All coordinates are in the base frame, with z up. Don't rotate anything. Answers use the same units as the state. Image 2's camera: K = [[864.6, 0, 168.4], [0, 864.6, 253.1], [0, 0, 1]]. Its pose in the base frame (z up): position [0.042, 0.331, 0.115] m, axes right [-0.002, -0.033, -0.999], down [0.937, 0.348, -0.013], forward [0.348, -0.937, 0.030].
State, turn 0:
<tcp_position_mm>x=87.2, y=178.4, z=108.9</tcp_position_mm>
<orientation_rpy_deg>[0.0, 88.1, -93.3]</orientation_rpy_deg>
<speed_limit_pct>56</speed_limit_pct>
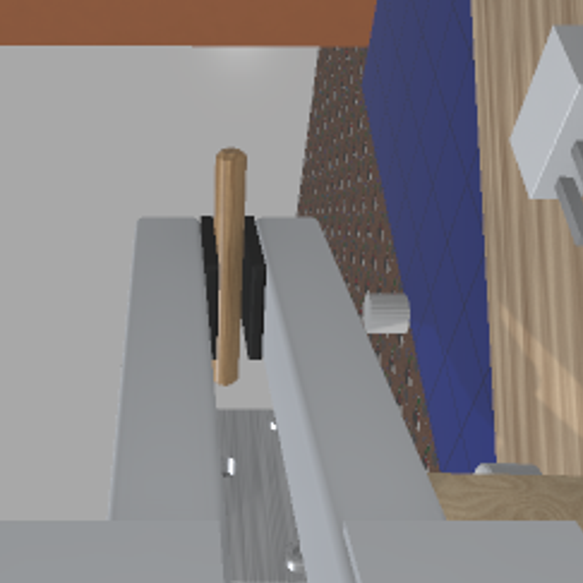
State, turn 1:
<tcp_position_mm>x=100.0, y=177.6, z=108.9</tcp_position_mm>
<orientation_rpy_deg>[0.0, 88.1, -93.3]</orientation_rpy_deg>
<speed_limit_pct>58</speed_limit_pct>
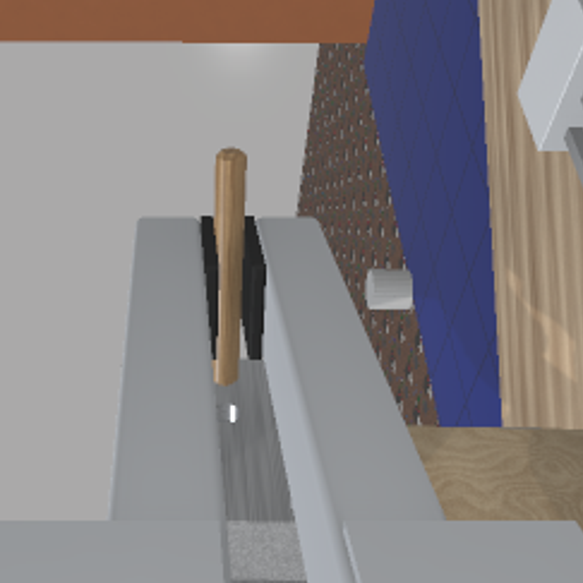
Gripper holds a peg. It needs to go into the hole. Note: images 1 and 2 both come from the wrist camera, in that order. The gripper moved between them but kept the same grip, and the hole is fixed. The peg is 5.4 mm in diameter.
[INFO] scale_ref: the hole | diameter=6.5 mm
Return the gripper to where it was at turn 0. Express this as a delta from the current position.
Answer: x=-12.8, y=0.8, z=0.0
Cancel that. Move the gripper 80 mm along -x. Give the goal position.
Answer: x=20.0, y=177.6, z=108.9
